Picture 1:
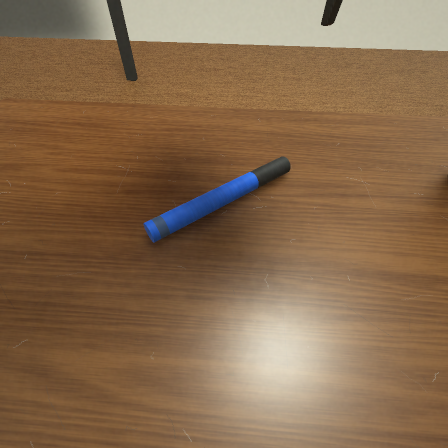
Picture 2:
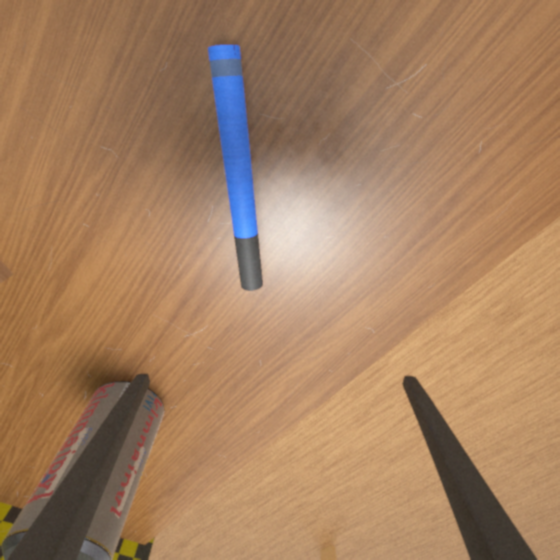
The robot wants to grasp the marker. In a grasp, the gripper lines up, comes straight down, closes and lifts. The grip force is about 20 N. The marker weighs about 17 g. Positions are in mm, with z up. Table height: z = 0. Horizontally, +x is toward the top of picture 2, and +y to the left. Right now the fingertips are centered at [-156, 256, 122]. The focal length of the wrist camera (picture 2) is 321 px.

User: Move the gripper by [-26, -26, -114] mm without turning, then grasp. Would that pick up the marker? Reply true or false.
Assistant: false
